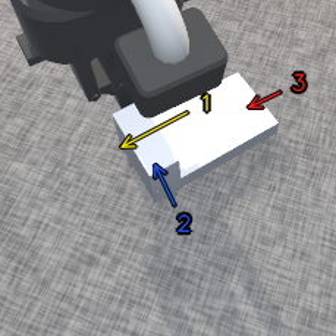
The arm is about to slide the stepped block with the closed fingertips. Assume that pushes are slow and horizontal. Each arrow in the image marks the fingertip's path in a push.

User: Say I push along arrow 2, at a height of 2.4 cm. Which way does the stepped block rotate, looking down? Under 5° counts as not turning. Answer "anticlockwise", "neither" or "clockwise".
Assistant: clockwise
